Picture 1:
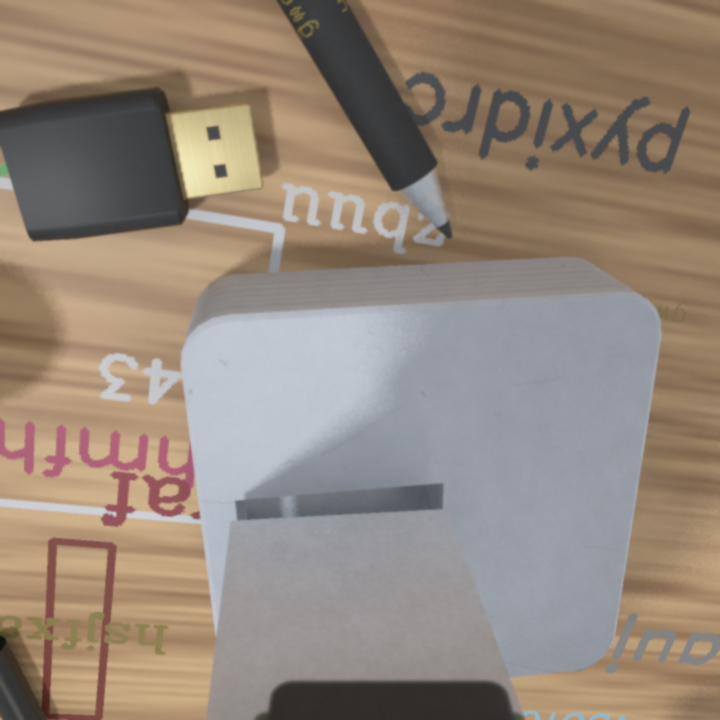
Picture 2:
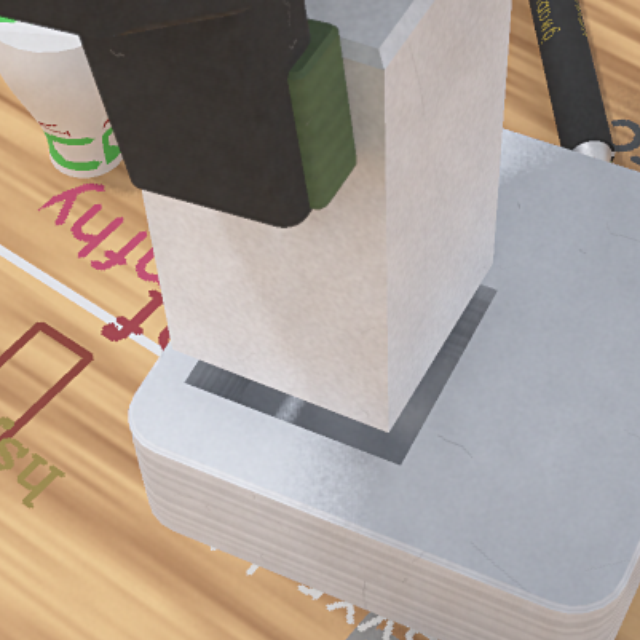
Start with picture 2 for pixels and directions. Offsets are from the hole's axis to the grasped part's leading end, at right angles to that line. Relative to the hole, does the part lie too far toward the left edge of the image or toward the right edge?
It lies too far toward the left edge.
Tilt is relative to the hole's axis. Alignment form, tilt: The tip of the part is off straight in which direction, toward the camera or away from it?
The tip is off straight by 2° toward the camera.
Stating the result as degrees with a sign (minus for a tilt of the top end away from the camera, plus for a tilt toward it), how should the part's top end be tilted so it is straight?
+2°
